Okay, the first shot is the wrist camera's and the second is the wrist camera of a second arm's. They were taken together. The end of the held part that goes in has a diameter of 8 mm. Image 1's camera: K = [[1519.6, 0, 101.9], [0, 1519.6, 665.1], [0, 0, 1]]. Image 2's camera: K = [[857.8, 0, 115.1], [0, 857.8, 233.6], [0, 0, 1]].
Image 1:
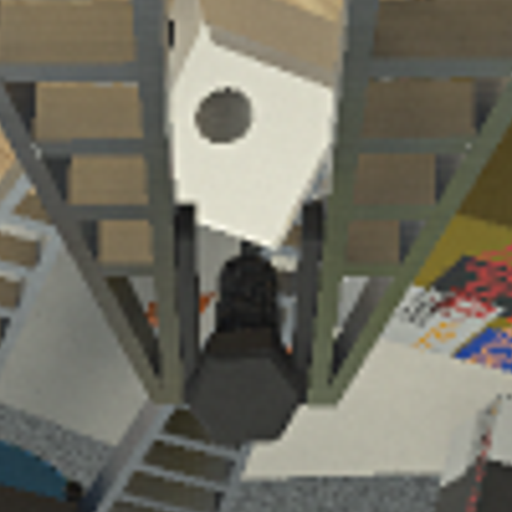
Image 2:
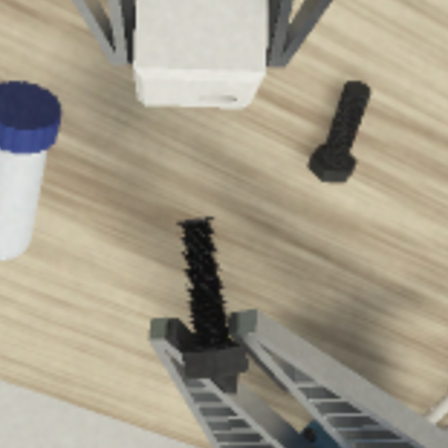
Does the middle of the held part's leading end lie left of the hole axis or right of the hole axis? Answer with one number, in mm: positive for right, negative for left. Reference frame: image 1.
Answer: -2.0
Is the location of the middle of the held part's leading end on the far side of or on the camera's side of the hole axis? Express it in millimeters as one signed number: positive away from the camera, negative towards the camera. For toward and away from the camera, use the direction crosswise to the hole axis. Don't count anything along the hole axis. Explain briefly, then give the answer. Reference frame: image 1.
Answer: Image 1: tip at x=247, y=279, hole at x=224, y=116
Image 2: tip at x=195, y=219, hole at x=218, y=98
Let g be the gap along the axis, d the offset away from image 1's camera, and s the offset to the right in image 1
s ≈ -2.0 mm
In image 1 it looks 20.3 mm out along the axis: 0.48 g + 0.88 d + 0.01 s = 20.3
In image 2 it looks 23.7 mm out along the axis: 0.98 g - 0.18 d + 0.12 s = 23.7
Solving: g = 26.1 mm, d = 8.9 mm
=> 8.9
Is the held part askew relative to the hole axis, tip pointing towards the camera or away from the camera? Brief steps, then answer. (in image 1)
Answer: If it were straight, the held part would be seen about 34° from end-on
It's seen about 26° from end-on
Its back end leans 34 - 26 = 8° towards the camera, so its tip points away from the camera
=> away
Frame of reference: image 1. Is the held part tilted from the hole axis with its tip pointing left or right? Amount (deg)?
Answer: right, 6°
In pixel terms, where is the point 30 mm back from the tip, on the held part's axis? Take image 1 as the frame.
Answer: x=244, y=397
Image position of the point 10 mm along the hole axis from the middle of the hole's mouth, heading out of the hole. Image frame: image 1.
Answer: x=233, y=152
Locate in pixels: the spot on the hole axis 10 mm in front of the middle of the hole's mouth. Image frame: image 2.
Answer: x=216, y=146
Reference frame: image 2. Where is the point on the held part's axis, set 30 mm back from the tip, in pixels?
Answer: x=215, y=369
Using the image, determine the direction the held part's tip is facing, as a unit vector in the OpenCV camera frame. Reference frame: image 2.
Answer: [-0.13, -0.99, 0.02]
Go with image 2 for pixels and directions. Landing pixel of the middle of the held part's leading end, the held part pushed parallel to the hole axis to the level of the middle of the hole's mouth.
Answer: x=201, y=89
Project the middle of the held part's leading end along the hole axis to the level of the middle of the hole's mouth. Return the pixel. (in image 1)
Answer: x=224, y=177
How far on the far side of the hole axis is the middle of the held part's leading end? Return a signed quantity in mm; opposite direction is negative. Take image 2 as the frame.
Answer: -8.5
